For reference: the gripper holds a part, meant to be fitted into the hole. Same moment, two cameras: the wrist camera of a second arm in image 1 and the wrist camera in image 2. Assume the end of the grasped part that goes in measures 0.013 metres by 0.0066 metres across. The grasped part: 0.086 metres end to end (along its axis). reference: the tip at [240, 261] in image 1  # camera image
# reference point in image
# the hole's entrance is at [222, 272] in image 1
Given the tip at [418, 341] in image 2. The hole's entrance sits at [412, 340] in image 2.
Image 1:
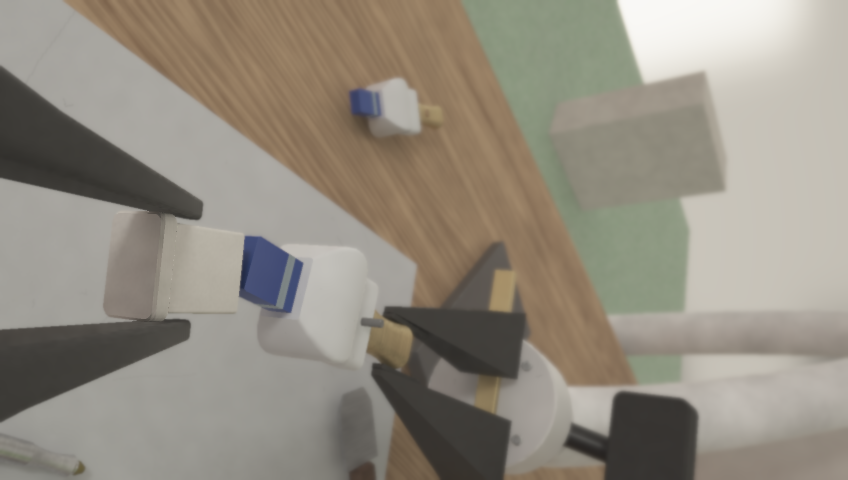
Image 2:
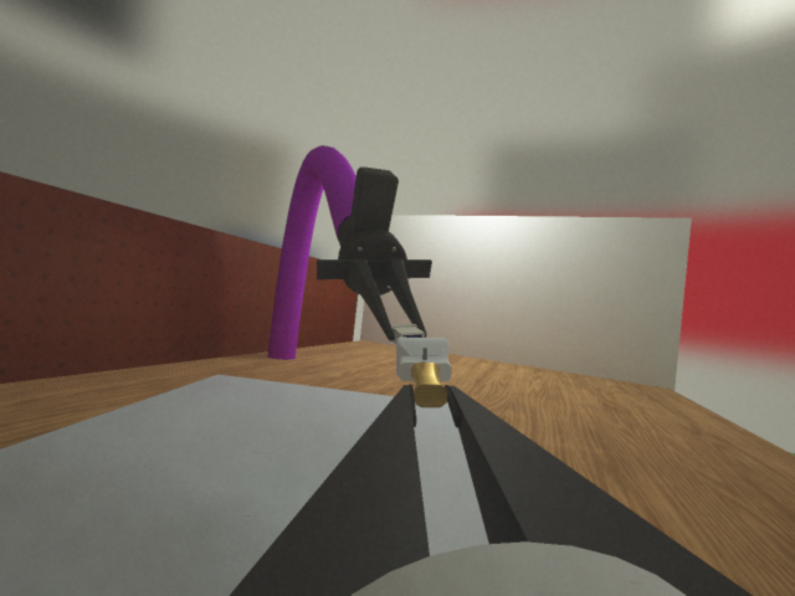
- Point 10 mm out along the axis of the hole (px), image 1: [253, 274]
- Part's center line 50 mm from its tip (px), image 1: [344, 318]
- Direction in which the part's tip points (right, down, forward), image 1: [-0.37, -0.36, -0.86]
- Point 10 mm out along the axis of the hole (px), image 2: [417, 344]
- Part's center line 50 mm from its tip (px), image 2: [424, 367]
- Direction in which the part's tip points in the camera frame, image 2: [0.00, -0.16, 0.99]
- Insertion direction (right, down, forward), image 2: [-0.27, -0.11, 0.96]
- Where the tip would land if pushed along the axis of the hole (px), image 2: [416, 340]
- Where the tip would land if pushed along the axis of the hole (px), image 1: [224, 259]

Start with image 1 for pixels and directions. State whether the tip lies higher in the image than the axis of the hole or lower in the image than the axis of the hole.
Higher

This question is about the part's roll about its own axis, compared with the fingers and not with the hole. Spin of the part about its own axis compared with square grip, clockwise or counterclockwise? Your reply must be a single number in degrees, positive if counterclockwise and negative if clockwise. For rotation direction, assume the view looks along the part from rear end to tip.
0

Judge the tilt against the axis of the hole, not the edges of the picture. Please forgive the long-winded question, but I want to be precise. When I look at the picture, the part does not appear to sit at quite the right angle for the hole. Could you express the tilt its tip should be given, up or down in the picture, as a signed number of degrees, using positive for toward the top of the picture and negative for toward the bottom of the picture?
-15°

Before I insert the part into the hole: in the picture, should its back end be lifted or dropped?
Lifted

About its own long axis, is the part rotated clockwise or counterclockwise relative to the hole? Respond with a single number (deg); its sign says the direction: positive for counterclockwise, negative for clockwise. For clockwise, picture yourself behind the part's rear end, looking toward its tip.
0

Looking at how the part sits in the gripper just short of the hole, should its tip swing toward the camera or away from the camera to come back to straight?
Its tip should swing 2° away from the camera.

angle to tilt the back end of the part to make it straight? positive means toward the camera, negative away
+2°
